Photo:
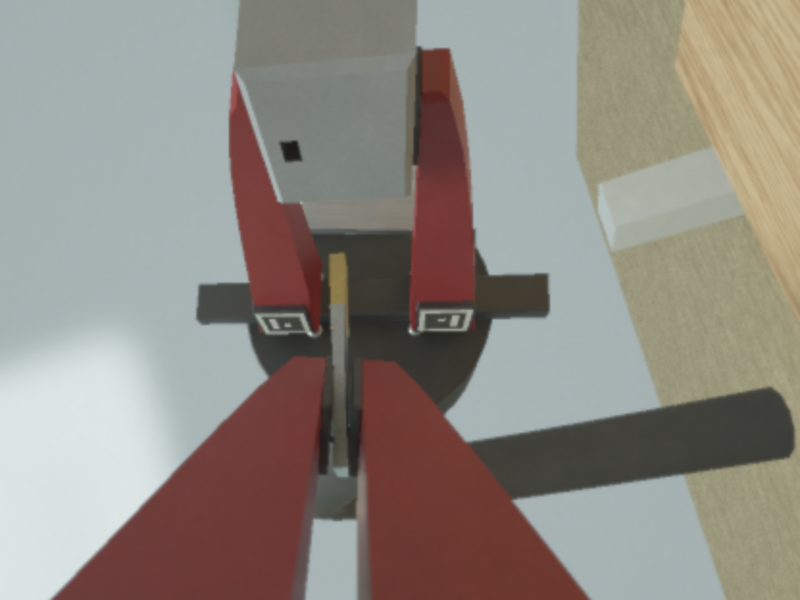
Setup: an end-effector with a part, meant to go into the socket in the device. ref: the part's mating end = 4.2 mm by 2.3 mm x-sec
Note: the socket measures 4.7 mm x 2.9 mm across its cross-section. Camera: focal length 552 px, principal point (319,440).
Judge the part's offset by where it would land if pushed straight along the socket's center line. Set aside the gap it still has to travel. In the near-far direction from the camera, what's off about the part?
It's too near the camera.
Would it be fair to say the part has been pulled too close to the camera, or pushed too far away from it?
pulled
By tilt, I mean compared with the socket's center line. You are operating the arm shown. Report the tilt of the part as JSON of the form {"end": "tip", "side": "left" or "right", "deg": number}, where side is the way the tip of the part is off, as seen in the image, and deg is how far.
{"end": "tip", "side": "left", "deg": 3}
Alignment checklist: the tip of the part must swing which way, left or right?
right
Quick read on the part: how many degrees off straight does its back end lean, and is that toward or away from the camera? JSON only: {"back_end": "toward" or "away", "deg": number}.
{"back_end": "toward", "deg": 3}
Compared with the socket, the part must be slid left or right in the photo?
Left
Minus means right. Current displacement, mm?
-8.9 mm
